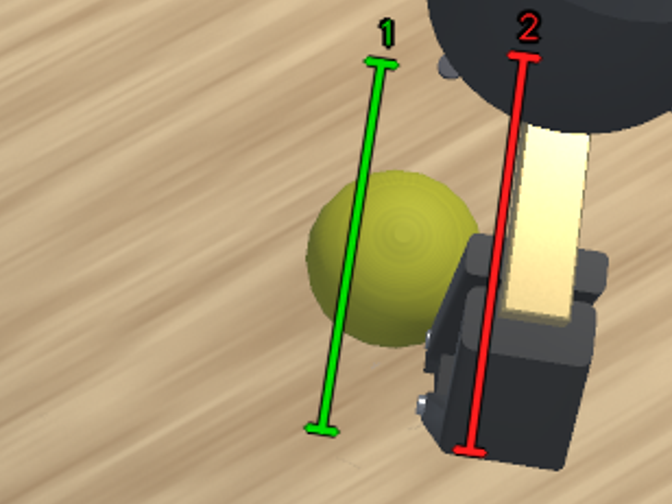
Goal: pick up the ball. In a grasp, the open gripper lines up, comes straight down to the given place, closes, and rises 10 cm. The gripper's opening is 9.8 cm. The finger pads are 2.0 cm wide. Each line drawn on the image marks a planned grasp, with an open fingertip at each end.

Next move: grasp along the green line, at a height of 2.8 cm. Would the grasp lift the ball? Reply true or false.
true
